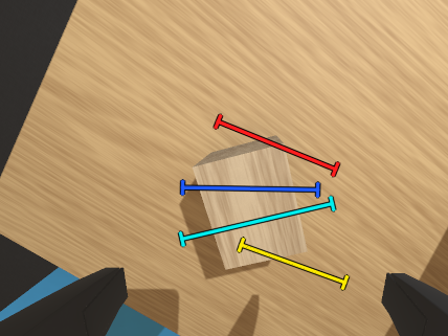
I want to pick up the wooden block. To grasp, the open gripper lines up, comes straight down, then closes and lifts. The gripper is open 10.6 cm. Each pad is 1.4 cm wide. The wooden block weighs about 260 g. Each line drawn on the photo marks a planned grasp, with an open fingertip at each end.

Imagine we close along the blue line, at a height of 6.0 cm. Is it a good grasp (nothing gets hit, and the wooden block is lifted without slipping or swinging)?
Yes
